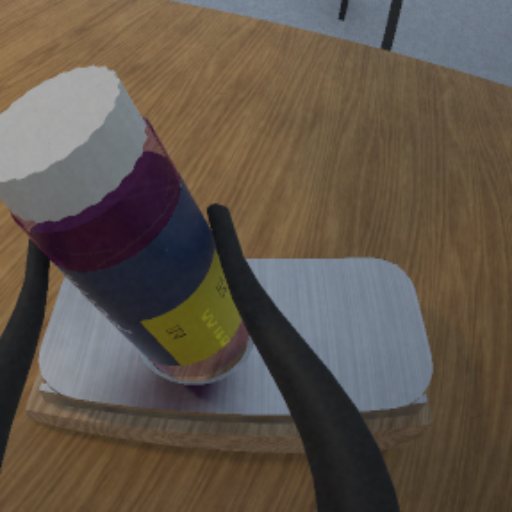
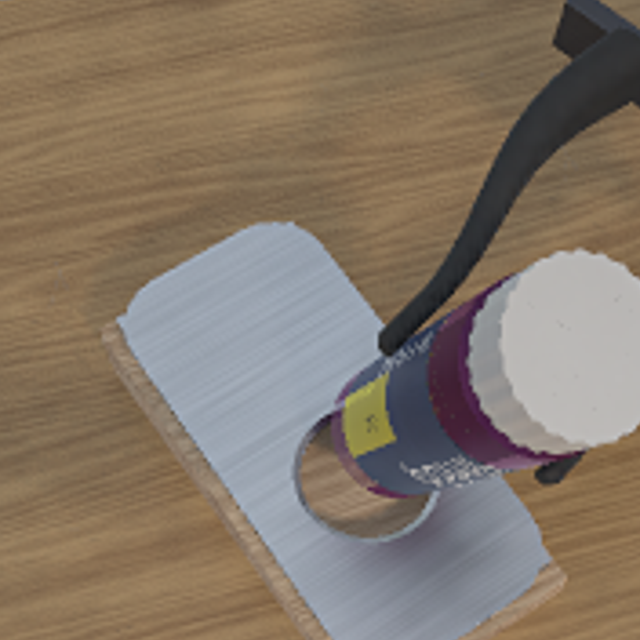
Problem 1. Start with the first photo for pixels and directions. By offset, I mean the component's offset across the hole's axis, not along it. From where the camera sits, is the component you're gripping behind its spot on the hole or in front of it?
In front

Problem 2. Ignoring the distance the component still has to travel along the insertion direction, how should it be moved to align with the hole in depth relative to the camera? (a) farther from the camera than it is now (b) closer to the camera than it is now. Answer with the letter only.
a

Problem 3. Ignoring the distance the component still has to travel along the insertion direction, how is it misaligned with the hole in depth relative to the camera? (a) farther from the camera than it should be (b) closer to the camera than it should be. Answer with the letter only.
b

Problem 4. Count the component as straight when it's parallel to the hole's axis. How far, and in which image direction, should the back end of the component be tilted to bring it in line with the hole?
21° to the right

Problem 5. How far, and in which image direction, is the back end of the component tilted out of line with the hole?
21° to the left

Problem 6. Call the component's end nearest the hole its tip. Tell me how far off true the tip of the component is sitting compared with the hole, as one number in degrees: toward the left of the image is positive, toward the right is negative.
-21°

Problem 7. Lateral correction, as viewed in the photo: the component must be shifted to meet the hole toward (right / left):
Left

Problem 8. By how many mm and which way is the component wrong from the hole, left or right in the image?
1 mm right

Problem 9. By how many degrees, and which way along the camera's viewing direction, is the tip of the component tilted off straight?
5° away from the camera
